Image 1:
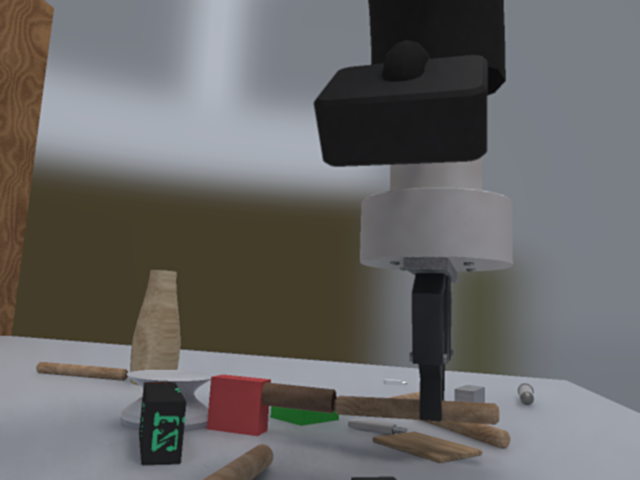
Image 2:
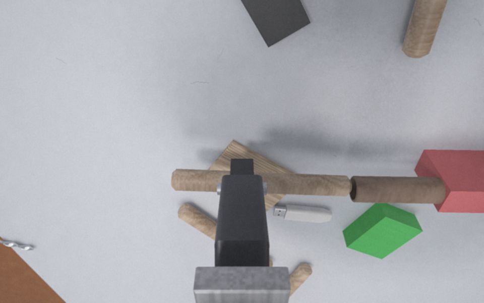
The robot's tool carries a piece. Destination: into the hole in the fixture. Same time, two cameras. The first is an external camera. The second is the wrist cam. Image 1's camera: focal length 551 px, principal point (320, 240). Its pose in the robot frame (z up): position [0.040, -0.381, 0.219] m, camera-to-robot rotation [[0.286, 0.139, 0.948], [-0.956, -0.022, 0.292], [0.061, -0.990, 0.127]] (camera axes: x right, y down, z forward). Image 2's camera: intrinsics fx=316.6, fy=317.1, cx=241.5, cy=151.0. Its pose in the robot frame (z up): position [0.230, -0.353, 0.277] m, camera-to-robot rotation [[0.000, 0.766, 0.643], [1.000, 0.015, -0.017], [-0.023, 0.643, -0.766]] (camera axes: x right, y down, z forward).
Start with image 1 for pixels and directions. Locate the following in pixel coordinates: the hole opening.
(333, 401)
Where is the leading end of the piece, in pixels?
(336, 405)
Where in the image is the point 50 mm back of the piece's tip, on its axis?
(426, 410)
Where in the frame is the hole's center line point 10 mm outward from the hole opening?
(351, 403)
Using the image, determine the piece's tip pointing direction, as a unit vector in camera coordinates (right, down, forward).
[-0.93, 0.06, 0.37]
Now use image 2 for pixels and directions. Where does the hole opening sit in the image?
(352, 189)
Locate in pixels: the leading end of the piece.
(348, 186)
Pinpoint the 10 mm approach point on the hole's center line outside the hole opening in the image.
(332, 188)
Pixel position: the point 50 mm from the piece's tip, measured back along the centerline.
(248, 182)
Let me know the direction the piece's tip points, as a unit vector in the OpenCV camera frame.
[0.99, 0.05, 0.10]
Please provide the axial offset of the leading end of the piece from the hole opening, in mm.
1.6 mm
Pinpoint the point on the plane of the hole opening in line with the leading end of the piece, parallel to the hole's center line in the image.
(352, 186)
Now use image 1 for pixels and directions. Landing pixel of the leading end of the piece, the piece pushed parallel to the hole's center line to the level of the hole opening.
(333, 404)
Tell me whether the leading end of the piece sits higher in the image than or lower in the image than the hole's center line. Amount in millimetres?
Lower, 1.8 mm
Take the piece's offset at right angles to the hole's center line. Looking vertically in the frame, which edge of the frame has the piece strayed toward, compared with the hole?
The bottom edge
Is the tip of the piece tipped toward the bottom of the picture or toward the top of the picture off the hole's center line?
Down
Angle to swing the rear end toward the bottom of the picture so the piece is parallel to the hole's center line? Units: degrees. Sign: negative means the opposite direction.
3
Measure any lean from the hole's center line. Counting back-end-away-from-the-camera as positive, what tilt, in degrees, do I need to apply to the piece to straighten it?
6 degrees
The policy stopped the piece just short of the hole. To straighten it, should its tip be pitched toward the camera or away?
Its tip should be pitched toward the camera.
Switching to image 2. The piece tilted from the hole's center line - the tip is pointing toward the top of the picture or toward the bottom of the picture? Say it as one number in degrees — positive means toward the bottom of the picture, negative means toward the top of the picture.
1
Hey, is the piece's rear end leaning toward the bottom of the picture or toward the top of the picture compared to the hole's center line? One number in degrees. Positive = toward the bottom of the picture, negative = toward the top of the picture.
-1
